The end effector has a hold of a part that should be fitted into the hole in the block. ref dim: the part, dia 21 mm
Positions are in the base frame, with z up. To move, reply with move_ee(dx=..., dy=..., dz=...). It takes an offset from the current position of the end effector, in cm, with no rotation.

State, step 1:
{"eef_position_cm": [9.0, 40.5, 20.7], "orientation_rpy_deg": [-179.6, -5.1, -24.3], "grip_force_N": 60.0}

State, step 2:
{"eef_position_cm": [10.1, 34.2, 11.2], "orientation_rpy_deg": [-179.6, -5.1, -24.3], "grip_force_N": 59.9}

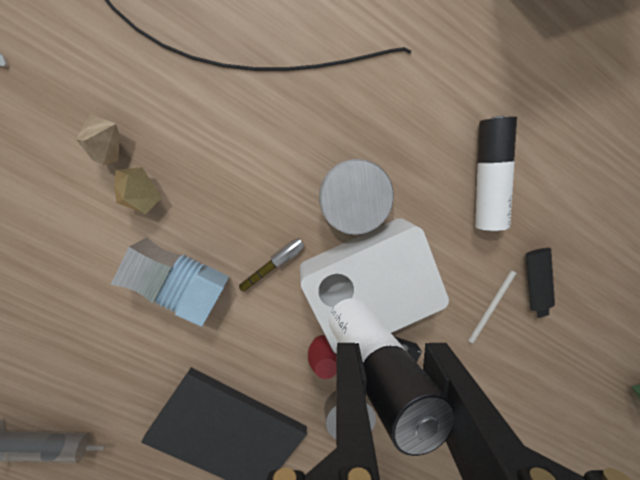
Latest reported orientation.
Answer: [-179.6, -5.1, -24.3]

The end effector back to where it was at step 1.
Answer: move_ee(dx=-1.1, dy=6.3, dz=9.5)
